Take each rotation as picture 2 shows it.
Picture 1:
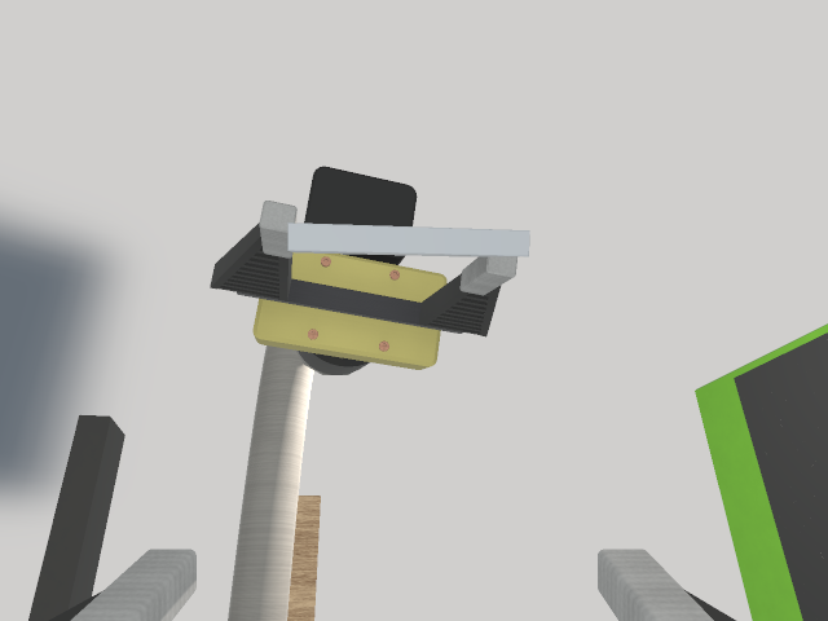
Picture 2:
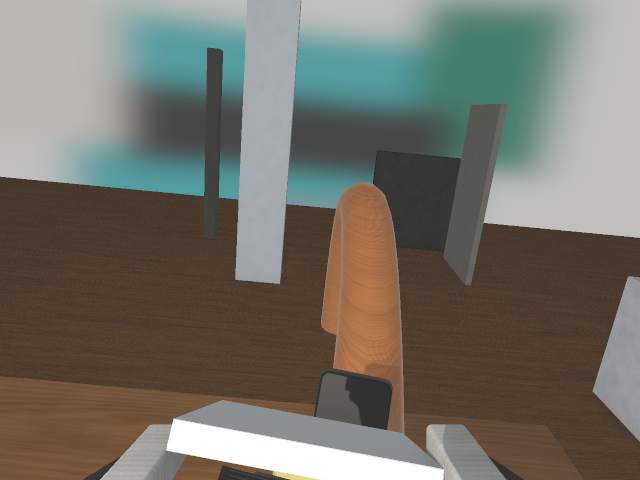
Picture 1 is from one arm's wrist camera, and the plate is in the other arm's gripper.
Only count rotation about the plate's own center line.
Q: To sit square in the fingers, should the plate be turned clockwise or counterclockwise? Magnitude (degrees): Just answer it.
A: 10° counterclockwise

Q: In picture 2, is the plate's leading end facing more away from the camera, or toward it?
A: away
